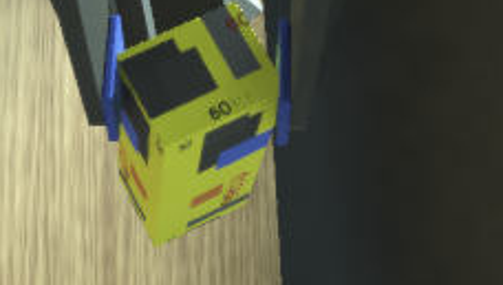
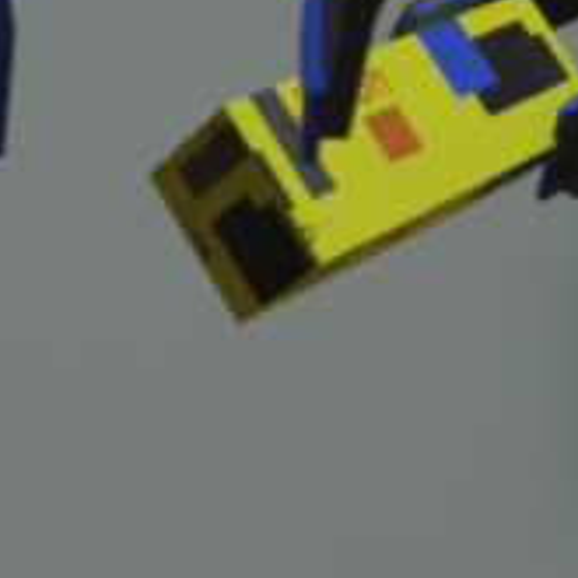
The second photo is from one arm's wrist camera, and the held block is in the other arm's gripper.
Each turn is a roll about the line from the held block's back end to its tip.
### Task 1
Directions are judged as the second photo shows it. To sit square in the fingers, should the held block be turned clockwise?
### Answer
no

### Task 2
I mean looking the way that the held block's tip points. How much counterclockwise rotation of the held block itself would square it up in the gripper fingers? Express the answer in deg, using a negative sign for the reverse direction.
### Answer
-29

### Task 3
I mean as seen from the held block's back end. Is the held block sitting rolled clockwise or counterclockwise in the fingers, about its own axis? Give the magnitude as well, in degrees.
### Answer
29° counterclockwise
